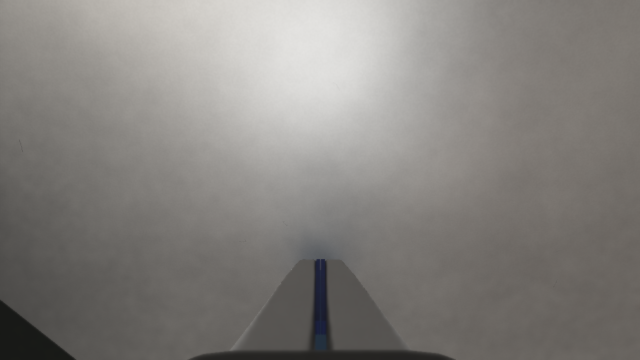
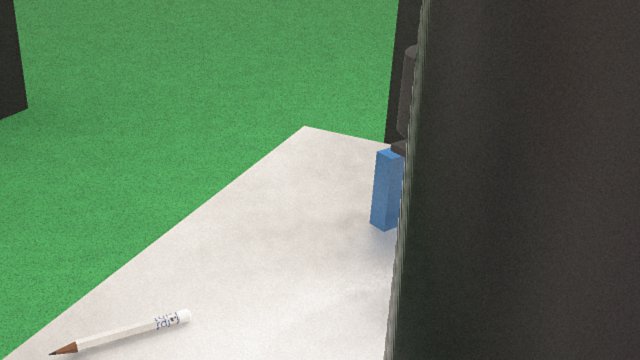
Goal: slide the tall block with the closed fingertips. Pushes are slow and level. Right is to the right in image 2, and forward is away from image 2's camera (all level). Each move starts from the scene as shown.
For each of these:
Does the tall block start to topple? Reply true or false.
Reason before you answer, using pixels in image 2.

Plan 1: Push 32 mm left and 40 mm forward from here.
Center of mass: [391, 188]
Path: [438, 200] to [391, 175]
The push is 43 mm up, and the edge of the base is 9 mm past the center of mass.
Tipping takes table friction over about 0.2, and most tables have more.
Answer: true

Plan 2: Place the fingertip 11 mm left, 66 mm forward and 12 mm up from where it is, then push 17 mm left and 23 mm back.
Center of mass: [391, 188]
Path: [415, 149] to [398, 160]
The push is 56 mm up, and the edge of the base is 14 mm past the center of mass.
Tipping takes table friction over about 0.2, and most tables have more.
Answer: true
